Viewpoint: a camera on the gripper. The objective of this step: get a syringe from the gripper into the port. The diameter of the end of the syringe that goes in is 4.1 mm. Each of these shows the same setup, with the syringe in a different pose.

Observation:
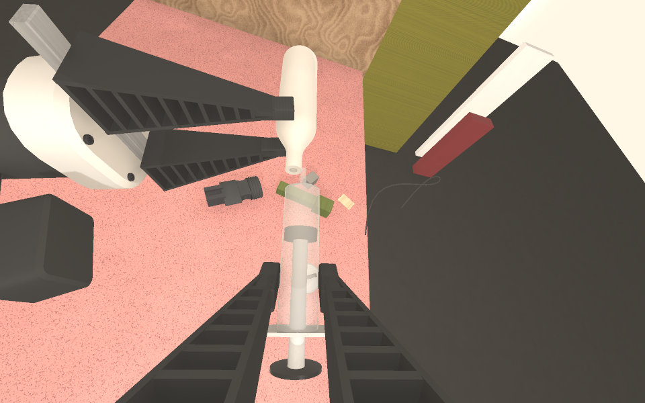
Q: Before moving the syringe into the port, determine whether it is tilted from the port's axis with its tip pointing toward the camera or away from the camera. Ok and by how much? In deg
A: Toward, 7 degrees
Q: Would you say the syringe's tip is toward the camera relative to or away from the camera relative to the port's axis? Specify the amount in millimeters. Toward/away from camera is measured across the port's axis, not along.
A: Toward, 3.3 mm
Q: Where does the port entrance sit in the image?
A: (293, 170)
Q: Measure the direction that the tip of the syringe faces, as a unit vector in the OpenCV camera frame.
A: [0.02, -0.95, 0.32]
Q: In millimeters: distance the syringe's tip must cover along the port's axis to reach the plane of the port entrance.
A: 0.8 mm

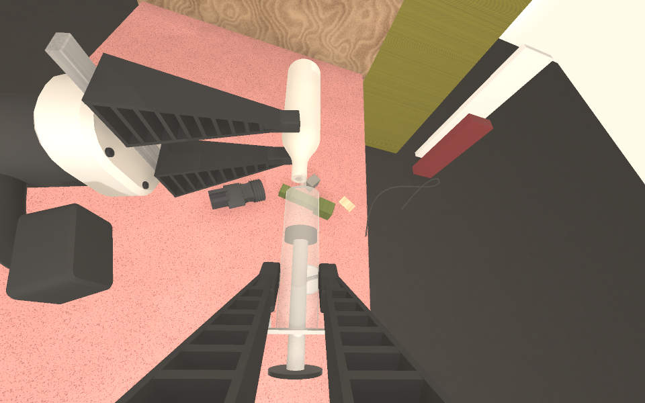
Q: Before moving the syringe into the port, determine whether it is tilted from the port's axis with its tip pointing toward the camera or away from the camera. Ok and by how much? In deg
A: 0 degrees
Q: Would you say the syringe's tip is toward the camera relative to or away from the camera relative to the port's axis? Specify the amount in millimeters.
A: Toward, 5.5 mm
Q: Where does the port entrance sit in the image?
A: (299, 179)
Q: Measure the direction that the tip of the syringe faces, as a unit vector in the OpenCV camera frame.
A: [0.01, -0.90, 0.43]
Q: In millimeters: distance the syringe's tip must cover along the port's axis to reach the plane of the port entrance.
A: 0.1 mm

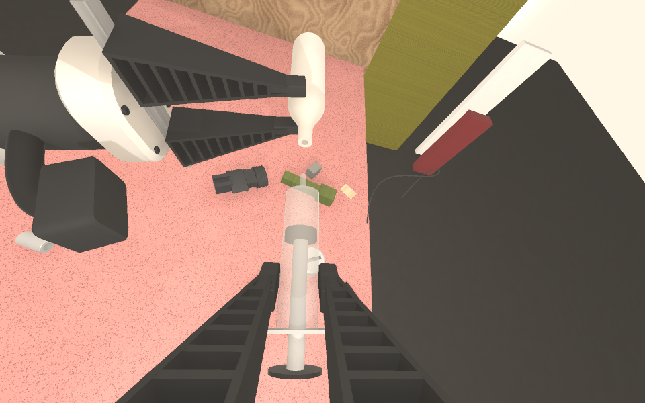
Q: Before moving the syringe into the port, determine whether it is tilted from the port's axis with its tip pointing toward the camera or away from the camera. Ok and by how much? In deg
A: 0 degrees
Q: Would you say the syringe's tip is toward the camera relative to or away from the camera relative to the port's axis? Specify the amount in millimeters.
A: 0.0 mm
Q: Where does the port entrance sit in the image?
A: (304, 142)
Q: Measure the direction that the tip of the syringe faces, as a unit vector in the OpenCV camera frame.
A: [0.01, -0.90, 0.43]
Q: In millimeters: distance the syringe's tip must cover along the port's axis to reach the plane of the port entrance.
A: 24.7 mm

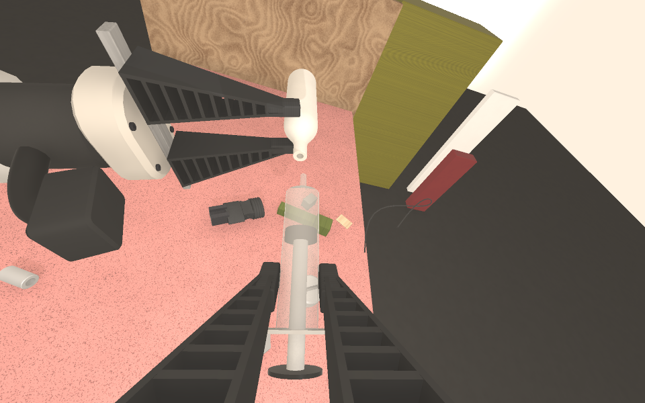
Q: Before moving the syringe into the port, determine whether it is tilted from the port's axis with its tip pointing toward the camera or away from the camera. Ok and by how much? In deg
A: Toward, 10 degrees
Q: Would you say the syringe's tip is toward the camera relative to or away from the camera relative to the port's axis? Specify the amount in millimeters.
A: Toward, 7.4 mm
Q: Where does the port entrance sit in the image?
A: (300, 156)
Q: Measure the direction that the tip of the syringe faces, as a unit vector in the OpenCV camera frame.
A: [0.01, -0.90, 0.43]
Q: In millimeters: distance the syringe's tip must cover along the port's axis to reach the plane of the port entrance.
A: 24.3 mm

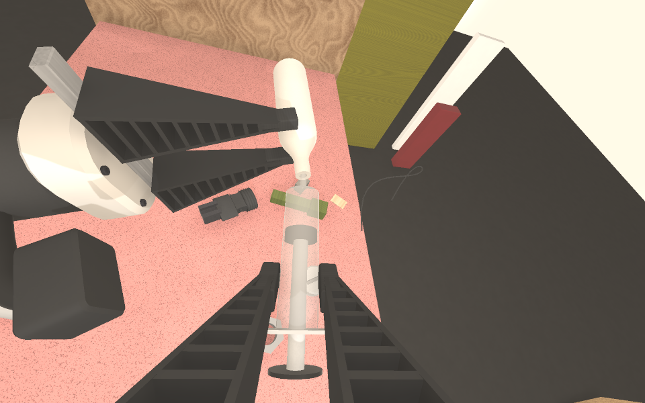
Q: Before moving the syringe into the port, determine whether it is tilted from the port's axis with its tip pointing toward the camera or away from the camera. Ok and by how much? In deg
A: Toward, 1 degree
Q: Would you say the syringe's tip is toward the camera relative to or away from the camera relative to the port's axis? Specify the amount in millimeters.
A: Toward, 3.7 mm
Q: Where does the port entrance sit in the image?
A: (303, 175)
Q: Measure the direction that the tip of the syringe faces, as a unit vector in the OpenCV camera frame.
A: [0.01, -0.90, 0.43]
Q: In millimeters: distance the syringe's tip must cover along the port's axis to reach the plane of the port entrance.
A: 1.8 mm
